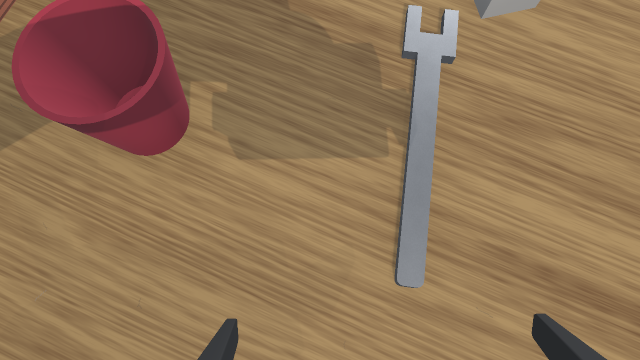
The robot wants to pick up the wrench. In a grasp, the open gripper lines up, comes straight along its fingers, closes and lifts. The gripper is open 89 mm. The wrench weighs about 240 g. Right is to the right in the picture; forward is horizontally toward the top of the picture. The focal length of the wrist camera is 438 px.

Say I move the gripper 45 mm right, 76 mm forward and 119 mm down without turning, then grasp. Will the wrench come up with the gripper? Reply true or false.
true

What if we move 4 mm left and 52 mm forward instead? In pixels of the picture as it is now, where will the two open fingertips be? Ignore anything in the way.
[234, 163] and [500, 159]

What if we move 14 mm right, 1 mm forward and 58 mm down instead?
[295, 318] and [502, 314]

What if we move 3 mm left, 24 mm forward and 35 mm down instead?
[250, 258] and [476, 254]

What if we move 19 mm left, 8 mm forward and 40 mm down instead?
[208, 301] and [433, 298]

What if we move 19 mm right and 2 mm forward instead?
[300, 321] and [593, 317]

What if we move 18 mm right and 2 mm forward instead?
[296, 323] and [590, 318]
